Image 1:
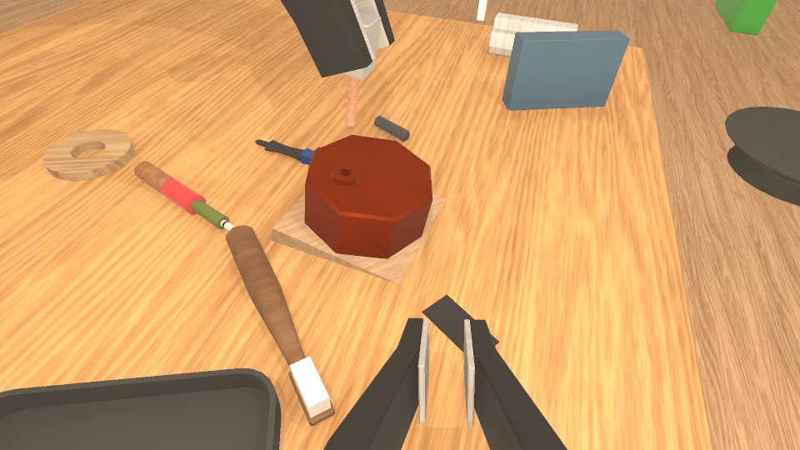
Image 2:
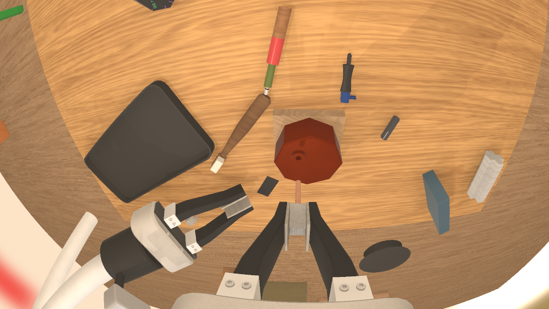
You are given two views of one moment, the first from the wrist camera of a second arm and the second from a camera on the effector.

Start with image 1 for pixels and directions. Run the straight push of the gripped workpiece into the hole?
Yes. It's lined up and straight, so push it straight in.
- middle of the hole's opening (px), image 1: x=345, y=171
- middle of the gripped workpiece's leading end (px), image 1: x=349, y=124
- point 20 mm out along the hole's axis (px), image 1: x=348, y=142
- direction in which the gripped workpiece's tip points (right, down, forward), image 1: [-0.16, 0.68, 0.71]
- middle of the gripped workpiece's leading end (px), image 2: x=298, y=181
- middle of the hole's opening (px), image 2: x=298, y=158
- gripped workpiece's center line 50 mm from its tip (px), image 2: x=297, y=228
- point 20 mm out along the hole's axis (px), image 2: x=298, y=172
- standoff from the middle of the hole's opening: 0.031 m
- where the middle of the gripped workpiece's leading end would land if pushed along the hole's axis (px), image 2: x=298, y=158
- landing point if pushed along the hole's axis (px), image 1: x=345, y=171
